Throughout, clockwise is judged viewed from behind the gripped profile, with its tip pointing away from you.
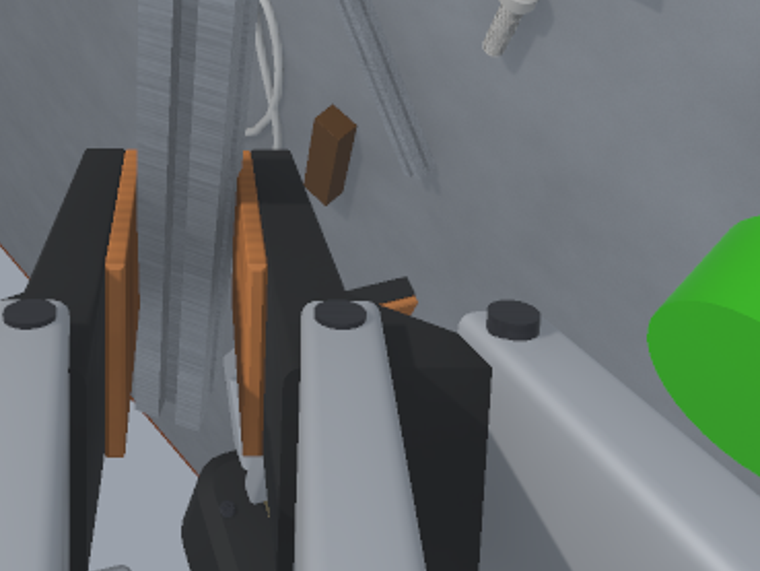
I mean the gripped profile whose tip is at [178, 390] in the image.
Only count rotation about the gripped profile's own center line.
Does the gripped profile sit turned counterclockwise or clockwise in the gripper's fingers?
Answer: clockwise

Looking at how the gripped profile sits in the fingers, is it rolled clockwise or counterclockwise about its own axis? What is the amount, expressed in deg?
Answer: clockwise, 19 degrees
